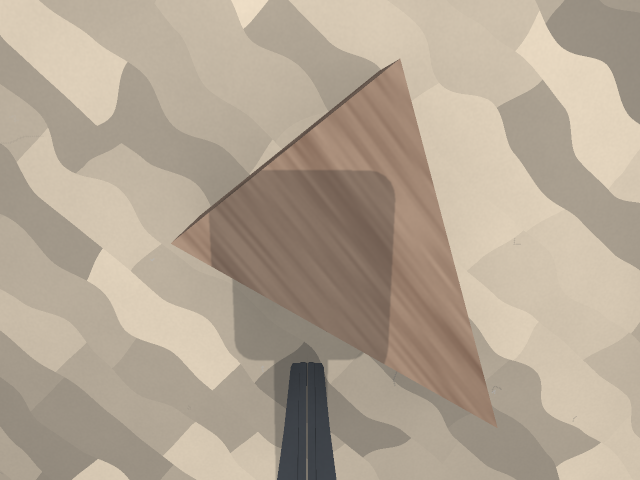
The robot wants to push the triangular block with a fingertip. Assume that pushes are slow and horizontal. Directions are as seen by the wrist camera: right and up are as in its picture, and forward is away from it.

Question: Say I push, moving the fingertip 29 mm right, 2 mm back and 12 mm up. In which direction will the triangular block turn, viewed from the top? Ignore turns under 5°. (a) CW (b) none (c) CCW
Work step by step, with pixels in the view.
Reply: The push goes from (307, 369) to (423, 324).
In the view, it goes mostly right.
The center of mass is at (355, 239).
The push's line passes below the center of mass.
Pushing right, below the center of mass, turns it counterclockwise.
Answer: c

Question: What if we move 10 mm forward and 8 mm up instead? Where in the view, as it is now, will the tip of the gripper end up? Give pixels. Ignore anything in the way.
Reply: (308, 330)

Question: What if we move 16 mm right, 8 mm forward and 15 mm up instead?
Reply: (364, 306)

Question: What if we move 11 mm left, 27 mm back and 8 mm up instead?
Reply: (245, 366)
